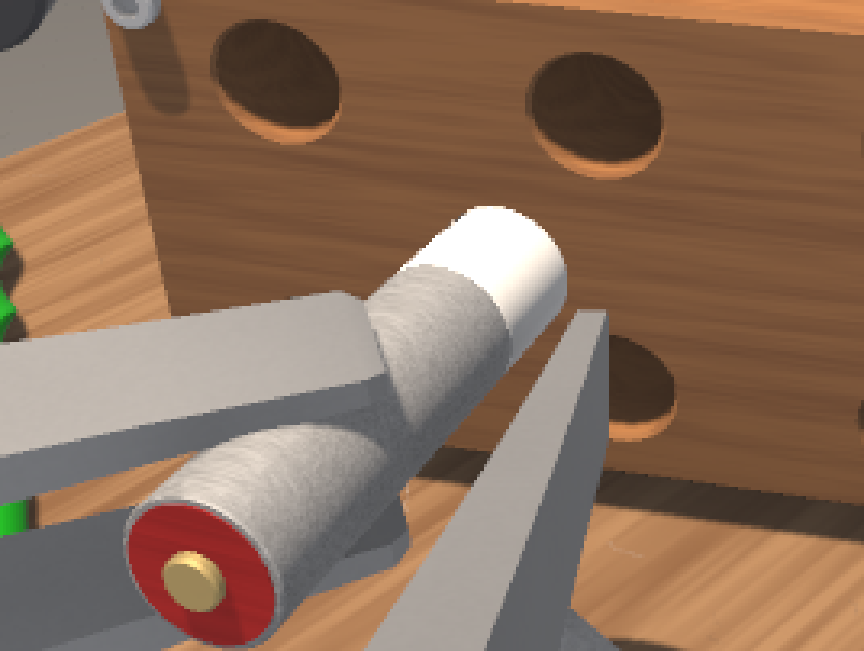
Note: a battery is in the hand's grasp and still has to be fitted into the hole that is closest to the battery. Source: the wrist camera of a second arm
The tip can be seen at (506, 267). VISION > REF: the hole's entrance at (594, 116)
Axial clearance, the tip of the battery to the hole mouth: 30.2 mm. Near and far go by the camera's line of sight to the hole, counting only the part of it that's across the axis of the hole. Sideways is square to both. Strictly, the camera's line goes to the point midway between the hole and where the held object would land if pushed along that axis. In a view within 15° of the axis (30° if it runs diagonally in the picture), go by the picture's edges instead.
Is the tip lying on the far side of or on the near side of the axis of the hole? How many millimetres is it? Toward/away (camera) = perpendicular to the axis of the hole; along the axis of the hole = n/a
0.5 mm to the far side
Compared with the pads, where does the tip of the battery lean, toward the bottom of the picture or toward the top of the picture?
down
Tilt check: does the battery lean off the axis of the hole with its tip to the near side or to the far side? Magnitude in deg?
2° to the far side
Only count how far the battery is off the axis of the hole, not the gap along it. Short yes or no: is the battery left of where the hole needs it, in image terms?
No
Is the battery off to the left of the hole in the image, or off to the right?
It's off to the right.
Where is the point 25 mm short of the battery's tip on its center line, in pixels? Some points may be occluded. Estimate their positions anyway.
(375, 399)
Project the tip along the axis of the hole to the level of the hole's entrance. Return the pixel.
(598, 122)
